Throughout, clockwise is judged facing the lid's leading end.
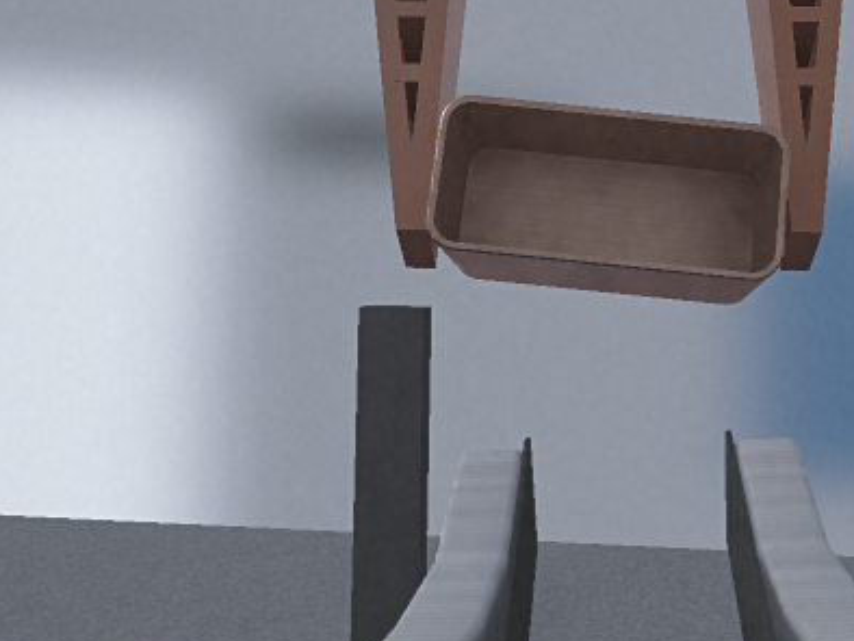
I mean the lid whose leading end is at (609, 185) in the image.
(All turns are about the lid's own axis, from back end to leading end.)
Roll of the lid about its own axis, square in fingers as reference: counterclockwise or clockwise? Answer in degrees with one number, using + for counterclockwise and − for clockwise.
-6
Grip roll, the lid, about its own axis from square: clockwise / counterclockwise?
clockwise
